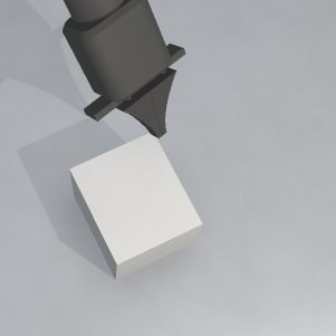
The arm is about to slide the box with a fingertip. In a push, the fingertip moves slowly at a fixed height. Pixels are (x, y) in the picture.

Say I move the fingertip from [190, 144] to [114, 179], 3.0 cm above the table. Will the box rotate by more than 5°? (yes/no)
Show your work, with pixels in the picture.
In the picture, it goes mostly left.
The center of mass is at [133, 208].
The push's line passes above the center of mass.
Pushing left, above the center of mass, turns it counterclockwise.
Answer: yes
